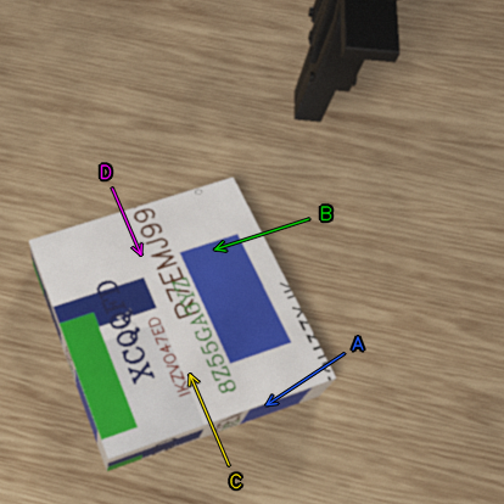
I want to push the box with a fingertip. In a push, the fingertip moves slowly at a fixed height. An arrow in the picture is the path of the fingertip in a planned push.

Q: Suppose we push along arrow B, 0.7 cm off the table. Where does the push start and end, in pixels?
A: From (309, 219) to (215, 249)

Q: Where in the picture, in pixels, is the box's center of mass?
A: (173, 317)

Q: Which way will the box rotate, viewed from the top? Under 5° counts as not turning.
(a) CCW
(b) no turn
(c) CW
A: a
